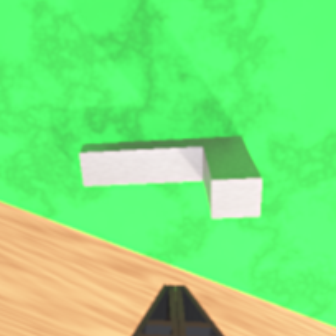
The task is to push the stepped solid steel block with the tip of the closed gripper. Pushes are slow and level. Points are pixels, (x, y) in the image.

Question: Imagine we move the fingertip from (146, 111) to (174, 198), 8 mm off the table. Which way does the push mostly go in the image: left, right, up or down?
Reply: down

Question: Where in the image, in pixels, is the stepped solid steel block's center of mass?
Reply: (189, 168)

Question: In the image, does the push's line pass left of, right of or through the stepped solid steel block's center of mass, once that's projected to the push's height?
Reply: Left of it

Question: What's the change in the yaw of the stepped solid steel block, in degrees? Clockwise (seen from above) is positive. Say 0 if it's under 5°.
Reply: -53
